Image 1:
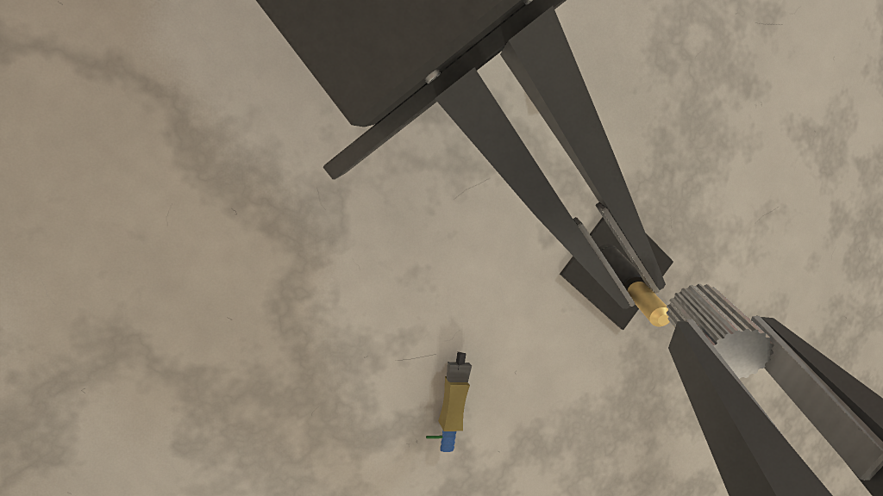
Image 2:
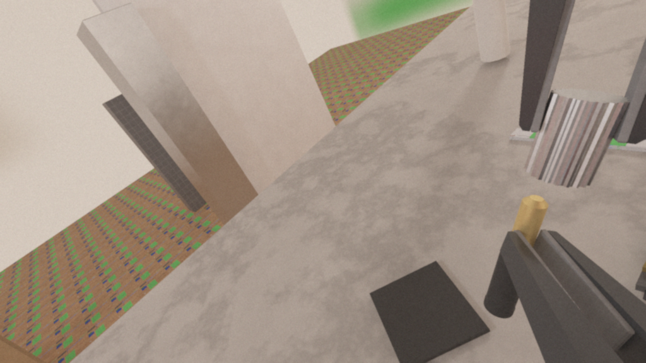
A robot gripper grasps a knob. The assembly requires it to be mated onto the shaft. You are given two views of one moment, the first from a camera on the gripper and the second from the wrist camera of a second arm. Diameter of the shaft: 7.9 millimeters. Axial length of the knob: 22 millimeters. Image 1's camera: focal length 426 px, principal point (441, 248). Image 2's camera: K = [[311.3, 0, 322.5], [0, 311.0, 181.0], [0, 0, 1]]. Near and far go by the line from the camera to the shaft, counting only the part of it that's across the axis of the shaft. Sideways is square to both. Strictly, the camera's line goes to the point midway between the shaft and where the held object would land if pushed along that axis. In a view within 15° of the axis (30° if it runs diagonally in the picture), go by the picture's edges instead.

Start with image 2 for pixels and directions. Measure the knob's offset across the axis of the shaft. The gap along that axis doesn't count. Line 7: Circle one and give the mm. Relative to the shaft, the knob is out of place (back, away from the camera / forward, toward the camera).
Forward, toward the camera, 14.7 mm
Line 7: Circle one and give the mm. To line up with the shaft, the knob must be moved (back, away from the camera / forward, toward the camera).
Back, away from the camera, 14.7 mm
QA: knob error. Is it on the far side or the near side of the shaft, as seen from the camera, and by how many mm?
Near side, 14.7 mm
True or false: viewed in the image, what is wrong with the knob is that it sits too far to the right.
True
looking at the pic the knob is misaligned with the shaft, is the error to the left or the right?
to the right
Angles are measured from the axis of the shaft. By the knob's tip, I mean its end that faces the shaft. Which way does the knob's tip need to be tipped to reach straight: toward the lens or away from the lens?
Away from the lens, by 2°.
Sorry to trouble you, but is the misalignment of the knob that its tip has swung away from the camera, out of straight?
No
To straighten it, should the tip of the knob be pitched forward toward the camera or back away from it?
The tip should be pitched back away from the camera.
